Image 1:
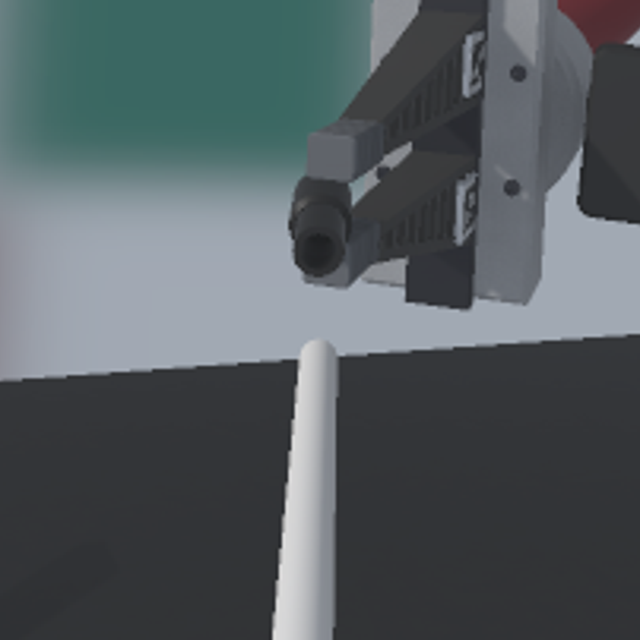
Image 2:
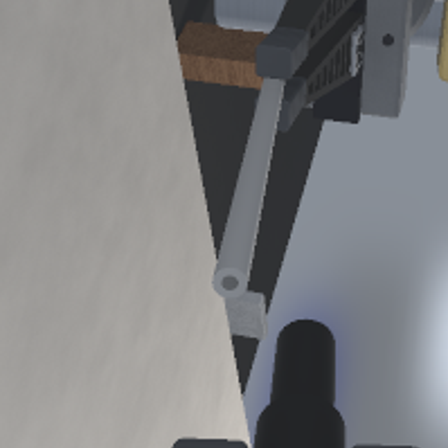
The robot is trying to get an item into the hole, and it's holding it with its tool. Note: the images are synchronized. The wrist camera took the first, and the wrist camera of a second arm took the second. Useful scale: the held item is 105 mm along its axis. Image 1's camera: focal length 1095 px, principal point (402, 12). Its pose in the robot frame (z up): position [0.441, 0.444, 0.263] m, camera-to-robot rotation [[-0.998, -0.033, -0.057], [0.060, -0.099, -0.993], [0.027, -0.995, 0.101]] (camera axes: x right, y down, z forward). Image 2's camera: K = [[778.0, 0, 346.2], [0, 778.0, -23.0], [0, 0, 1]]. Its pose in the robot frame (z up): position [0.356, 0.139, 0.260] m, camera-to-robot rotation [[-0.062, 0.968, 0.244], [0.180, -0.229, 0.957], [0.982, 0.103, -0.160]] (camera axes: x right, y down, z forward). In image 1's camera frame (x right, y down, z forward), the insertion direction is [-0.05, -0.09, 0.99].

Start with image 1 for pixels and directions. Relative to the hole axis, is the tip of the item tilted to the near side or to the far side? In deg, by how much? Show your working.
Tip at (318, 357)
50 mm back along its center line: (309, 520)
If it were straight, that would be at (309, 520)
The difference has a component of 0.0 px to the far side
At about 7.73 px/mm, that's 0.0 / 7.73 = 0.0 mm
Its back end leans asin(0.0 / 50) = 0° that way
So: 0 degrees

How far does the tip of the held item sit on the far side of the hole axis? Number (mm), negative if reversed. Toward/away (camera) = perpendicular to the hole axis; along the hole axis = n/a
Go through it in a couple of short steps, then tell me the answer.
Image 1: tip at (318, 357), hole at (318, 251)
Image 2: tip at (229, 283), hole at (305, 344)
Let g be the gap along the axis, d the offset away from image 1's camera, and s the offset to the right in image 1
s ≈ 1.2 mm
In image 1 it looks 17.4 mm out along the axis: 0.3 g + 0.95 d - 0.01 s = 17.4
In image 2 it looks 9.2 mm out along the axis: 0.64 g - 0.03 d + 0.77 s = 9.2
Solving: g = 13.6 mm, d = 14.0 mm
So: 14.0
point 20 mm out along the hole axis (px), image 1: (315, 289)
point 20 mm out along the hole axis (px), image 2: (310, 268)
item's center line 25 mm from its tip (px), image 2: (246, 207)
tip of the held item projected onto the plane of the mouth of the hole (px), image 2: (218, 336)
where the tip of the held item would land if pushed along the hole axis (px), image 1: (320, 326)

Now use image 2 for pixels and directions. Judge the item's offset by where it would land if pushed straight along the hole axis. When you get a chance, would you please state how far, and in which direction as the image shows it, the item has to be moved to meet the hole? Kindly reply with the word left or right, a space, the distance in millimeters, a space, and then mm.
right 14.0 mm
